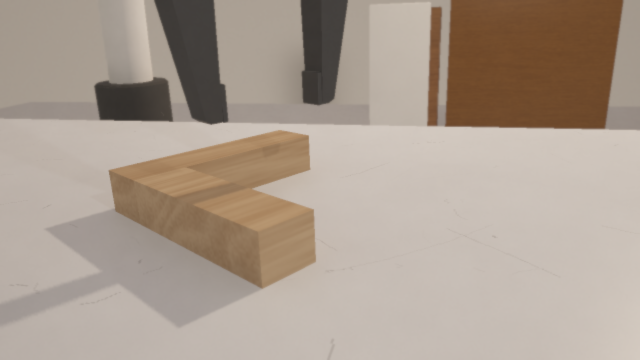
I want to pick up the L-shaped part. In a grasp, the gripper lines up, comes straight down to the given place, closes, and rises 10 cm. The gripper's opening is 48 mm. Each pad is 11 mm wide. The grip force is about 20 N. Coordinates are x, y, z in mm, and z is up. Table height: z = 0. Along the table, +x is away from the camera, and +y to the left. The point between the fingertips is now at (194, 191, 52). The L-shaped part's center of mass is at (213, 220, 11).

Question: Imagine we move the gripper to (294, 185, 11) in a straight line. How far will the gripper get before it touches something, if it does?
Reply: About 80 mm
